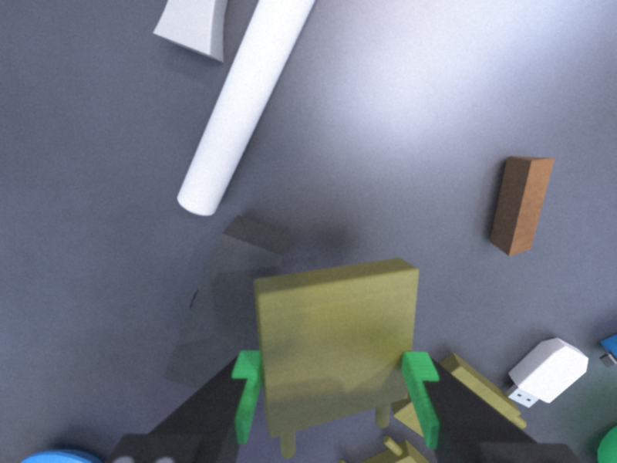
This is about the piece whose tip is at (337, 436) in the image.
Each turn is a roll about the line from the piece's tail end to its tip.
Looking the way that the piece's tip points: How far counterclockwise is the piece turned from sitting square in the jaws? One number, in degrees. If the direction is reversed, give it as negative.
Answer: 20

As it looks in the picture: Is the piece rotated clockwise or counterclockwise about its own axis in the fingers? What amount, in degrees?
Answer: counterclockwise, 20°

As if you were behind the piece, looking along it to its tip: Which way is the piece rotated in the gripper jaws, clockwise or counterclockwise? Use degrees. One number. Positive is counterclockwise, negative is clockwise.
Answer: 20
